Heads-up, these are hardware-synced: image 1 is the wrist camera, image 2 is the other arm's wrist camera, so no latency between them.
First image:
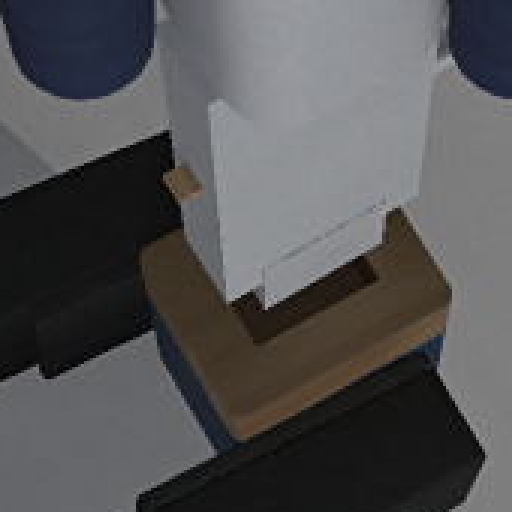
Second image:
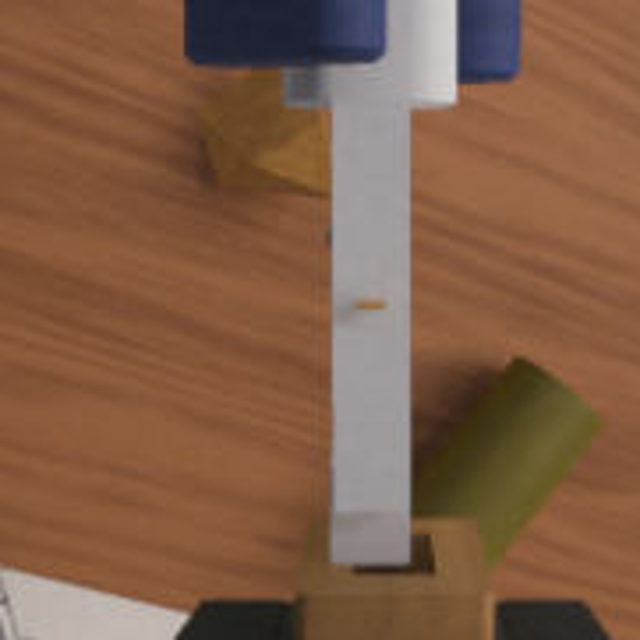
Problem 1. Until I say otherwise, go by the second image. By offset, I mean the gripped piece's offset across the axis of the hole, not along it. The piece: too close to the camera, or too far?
Too far
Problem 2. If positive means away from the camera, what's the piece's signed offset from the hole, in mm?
+1.8 mm
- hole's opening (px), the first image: (295, 275)
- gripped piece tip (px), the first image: (301, 244)
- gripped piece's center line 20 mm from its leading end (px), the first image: (301, 140)
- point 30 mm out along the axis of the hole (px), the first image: (294, 115)
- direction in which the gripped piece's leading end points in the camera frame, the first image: [0.00, 0.24, 0.97]
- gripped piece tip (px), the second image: (369, 544)
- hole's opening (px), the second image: (392, 552)
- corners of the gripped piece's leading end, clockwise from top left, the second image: (334, 527), (402, 526), (408, 563), (333, 564)
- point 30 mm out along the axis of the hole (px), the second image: (392, 228)
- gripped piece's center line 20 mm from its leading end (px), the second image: (369, 333)
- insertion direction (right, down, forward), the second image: [0.00, 1.00, 0.08]
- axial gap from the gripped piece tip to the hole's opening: 0.1 mm
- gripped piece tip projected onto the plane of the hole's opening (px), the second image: (369, 546)
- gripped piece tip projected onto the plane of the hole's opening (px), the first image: (301, 244)
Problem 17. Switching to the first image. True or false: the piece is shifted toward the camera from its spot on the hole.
False
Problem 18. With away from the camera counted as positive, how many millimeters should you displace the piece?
-2.7 mm
